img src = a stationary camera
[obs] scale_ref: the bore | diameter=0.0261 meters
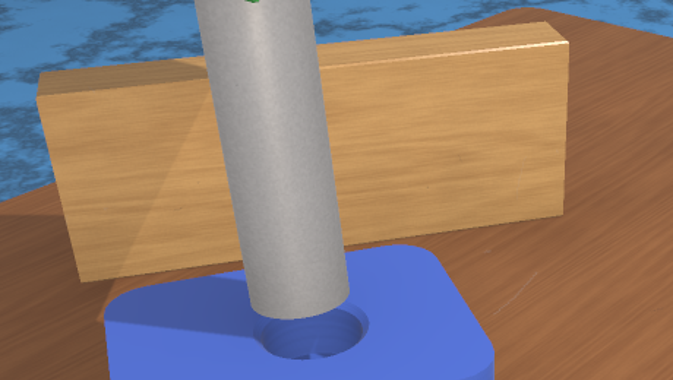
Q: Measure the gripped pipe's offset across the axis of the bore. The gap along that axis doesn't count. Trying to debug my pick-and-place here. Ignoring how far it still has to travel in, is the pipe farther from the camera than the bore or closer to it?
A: Farther
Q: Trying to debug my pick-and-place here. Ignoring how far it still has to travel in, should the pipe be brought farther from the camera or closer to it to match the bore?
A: Closer
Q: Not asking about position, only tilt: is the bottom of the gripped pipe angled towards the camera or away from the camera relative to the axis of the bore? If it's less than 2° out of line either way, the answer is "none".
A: Towards
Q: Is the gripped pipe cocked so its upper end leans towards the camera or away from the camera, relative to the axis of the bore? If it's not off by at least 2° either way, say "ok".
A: Away
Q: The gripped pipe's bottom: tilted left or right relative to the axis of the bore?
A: Right
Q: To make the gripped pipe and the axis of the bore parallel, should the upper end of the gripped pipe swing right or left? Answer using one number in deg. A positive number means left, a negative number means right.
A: -2
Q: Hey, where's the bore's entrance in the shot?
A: (311, 327)
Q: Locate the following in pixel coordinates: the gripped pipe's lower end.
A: (300, 296)
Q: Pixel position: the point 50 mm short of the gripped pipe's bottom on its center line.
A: (269, 106)
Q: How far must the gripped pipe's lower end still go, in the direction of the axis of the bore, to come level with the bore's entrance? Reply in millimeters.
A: 6 mm
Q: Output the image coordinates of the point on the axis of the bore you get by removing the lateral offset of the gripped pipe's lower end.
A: (309, 308)
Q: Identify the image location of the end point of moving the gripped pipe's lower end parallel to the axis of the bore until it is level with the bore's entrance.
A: (302, 314)
